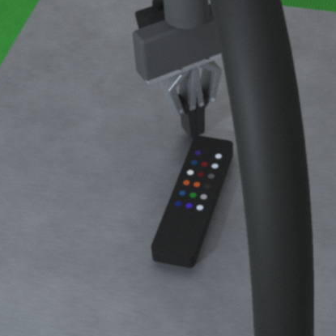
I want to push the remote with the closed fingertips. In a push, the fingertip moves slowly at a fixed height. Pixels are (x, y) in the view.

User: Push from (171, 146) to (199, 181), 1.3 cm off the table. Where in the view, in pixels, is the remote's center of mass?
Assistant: (194, 198)

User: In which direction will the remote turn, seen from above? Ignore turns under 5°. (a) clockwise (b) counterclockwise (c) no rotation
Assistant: a
